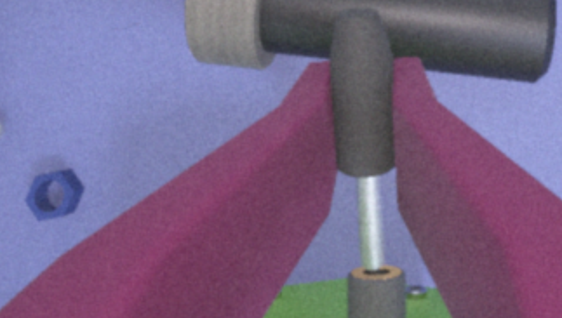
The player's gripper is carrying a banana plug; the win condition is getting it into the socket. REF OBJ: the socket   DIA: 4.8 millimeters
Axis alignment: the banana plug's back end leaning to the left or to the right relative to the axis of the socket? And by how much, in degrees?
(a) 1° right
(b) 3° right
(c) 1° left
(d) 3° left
d
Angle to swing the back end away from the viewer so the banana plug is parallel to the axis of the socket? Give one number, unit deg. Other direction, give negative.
21
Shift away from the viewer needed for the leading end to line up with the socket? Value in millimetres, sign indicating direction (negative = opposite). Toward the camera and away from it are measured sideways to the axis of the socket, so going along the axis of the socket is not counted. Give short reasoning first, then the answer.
Leading end at [372, 264], socket at [376, 272]
Gap along the axis ≈ 1.7 mm
Pushed straight in, it lands at [372, 276]
Its miss has a component of 4.1 px toward the viewer
Scale that way ≈ 1.72 px/mm
Offset = 4.1 / 1.72 = 2.4 mm
Answer: 2.4
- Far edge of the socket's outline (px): [376, 268]
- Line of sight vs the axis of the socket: 75°
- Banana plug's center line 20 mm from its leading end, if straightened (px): [371, 137]
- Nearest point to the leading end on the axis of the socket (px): [376, 260]
